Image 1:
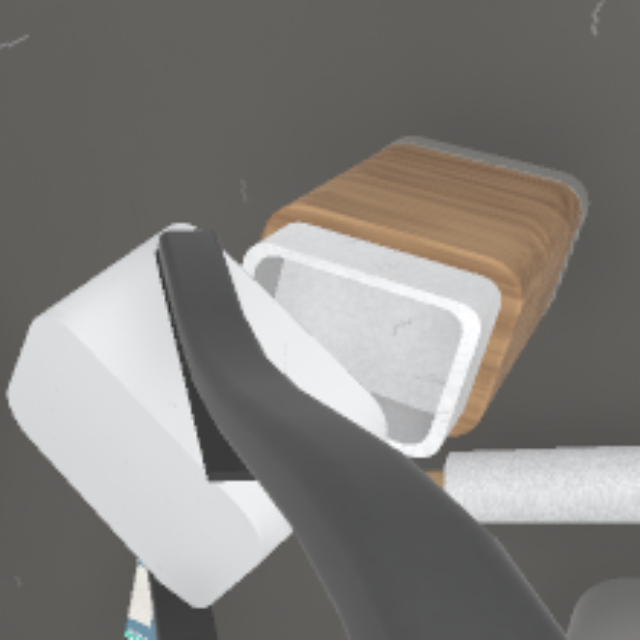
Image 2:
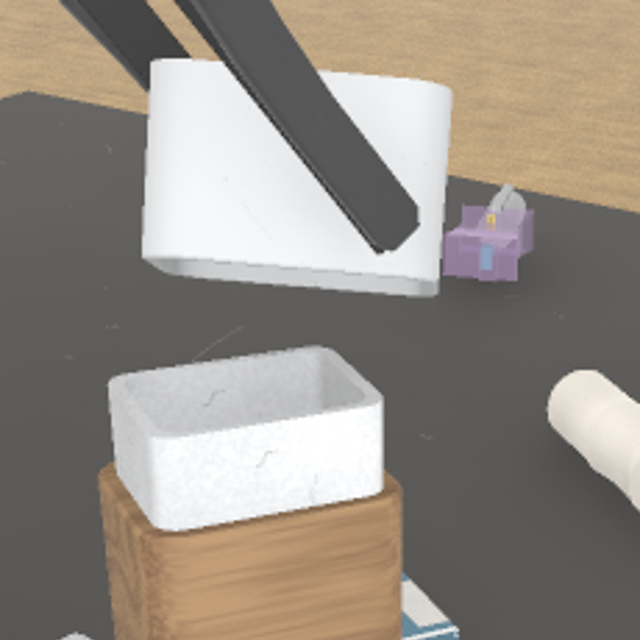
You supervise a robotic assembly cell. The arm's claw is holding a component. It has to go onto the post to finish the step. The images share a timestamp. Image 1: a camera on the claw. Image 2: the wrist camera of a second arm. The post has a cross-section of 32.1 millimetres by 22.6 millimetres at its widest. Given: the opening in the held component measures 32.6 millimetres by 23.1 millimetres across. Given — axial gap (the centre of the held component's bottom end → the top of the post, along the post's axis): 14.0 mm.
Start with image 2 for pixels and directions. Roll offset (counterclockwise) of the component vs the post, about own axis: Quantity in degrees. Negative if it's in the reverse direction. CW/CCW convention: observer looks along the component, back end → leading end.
-25.1
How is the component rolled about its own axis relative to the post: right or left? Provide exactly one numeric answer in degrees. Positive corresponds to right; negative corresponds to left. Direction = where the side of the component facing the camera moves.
-25.1
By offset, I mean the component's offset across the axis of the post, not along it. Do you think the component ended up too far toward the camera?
No
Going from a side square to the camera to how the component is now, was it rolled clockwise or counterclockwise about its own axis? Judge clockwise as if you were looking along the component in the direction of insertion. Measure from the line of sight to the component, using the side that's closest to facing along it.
clockwise
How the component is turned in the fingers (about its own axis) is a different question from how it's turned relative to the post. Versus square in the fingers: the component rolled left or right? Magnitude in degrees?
left, 25.3°
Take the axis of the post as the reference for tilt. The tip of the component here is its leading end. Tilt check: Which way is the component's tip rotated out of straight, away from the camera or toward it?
The tip is rotated 23.8° toward the camera.
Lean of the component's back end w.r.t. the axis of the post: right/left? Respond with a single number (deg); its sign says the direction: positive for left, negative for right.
-6.2
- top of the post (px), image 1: (340, 349)
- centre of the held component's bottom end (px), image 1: (246, 366)
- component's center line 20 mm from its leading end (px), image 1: (138, 454)
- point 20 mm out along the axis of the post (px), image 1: (286, 402)
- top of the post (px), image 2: (244, 390)
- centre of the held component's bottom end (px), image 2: (295, 277)
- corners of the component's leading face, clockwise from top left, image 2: (134, 253), (438, 279), (437, 298), (166, 275)
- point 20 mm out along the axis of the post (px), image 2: (236, 239)
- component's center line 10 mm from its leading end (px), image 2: (300, 197)
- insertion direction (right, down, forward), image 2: [-0.02, 0.83, 0.56]
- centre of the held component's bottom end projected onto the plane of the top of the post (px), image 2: (298, 380)
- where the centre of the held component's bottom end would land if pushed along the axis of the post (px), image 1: (285, 333)
